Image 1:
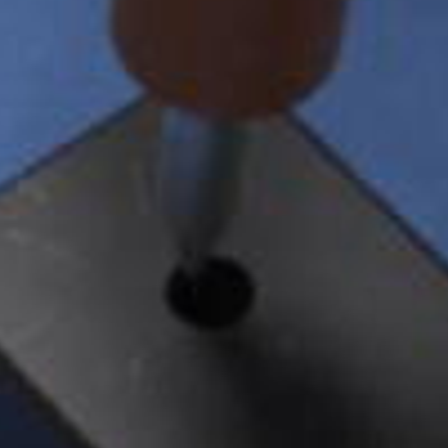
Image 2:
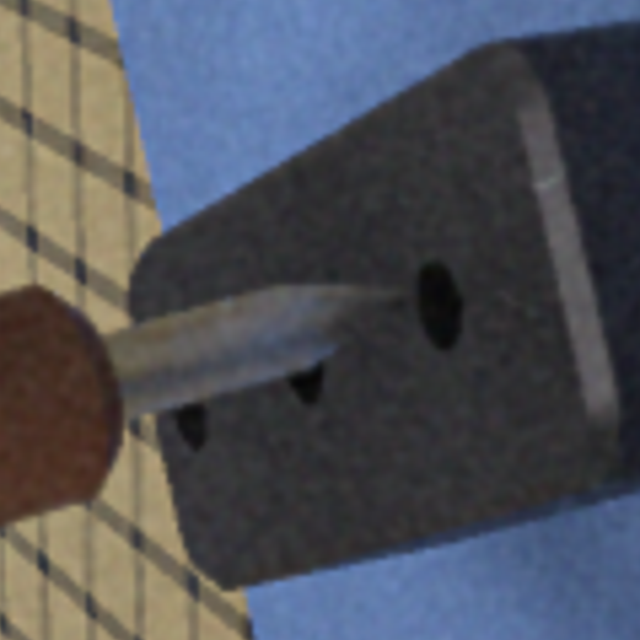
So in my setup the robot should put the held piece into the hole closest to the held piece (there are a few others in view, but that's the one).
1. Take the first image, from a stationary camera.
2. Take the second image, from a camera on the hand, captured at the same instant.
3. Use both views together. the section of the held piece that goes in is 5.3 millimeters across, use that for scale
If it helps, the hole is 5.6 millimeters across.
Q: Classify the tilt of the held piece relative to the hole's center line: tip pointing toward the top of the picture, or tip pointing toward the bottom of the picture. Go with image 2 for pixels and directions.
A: Up
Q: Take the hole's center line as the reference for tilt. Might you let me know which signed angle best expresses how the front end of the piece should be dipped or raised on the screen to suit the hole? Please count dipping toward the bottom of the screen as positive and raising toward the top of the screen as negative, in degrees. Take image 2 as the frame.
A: +5.0°
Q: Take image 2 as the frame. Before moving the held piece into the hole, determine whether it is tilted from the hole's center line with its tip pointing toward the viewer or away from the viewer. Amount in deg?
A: Toward, 2.8°
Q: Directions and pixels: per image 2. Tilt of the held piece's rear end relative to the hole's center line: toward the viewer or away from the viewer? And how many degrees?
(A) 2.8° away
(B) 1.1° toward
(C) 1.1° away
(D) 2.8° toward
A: A
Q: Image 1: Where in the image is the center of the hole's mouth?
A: [210, 291]
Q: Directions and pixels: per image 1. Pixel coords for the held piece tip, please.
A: [190, 272]
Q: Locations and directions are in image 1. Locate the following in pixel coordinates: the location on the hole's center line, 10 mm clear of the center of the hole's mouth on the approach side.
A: [208, 192]
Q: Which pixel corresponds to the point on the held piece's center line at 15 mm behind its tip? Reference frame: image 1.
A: [212, 118]
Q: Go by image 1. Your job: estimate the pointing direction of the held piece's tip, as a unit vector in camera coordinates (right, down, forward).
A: [-0.10, 0.50, 0.86]
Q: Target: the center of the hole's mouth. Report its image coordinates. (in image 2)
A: [439, 305]
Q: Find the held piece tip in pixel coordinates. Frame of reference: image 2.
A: [409, 294]
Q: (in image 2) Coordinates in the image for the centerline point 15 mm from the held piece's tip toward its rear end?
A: [186, 357]
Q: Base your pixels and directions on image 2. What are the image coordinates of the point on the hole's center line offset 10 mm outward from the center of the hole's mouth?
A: [293, 332]
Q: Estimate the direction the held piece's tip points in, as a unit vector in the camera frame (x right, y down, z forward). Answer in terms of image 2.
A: [0.92, -0.27, 0.28]
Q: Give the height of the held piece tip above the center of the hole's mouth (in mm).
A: 2.1 mm
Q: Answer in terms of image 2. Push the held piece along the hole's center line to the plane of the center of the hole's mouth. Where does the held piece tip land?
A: [440, 288]
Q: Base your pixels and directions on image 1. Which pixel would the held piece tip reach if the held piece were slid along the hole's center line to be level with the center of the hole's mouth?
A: [191, 293]
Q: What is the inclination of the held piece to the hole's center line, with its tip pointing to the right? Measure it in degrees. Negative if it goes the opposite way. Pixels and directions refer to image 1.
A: -5.7
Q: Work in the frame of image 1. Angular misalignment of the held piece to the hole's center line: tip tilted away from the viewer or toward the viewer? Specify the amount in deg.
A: Toward, 0.2°
